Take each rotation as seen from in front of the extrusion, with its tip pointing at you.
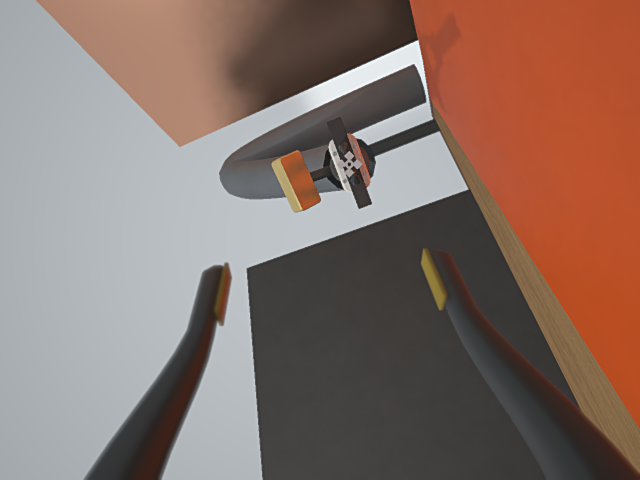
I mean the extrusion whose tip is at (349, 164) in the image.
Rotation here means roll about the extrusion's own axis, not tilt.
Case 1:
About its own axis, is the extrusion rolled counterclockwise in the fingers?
Yes
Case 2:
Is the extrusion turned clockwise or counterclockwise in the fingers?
Counterclockwise
